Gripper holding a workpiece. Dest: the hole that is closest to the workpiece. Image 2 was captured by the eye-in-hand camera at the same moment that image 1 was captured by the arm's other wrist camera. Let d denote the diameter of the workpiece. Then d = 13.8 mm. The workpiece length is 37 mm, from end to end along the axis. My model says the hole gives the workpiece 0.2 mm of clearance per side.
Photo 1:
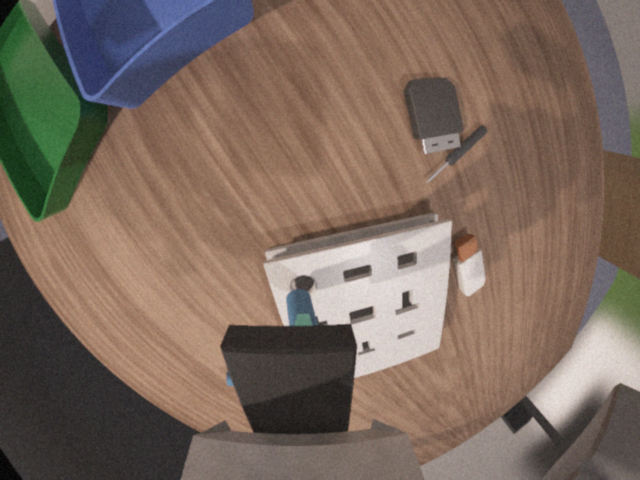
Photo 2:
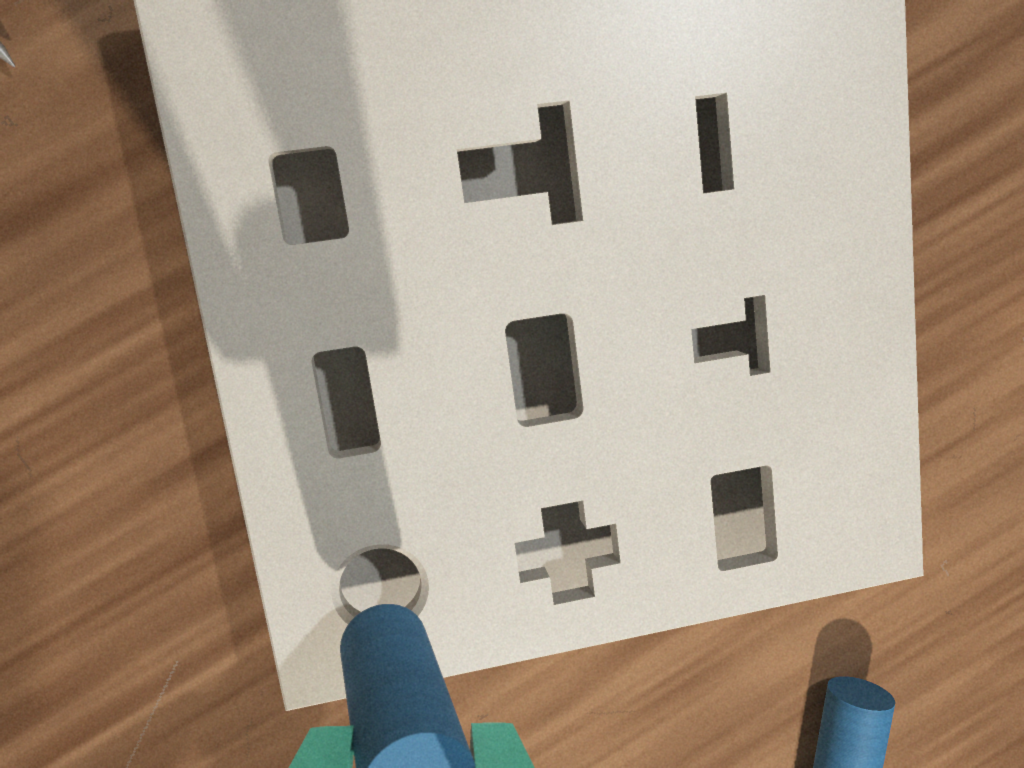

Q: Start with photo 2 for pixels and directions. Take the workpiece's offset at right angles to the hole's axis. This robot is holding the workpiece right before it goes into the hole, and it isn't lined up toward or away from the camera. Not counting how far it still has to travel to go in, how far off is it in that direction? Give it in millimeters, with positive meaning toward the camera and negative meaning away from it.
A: -4.1 mm
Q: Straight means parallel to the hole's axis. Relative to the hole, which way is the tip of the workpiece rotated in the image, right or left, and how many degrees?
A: Left, 6 degrees
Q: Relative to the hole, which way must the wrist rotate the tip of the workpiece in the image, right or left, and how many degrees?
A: Right, 6 degrees
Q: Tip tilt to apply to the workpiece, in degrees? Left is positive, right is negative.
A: -6°
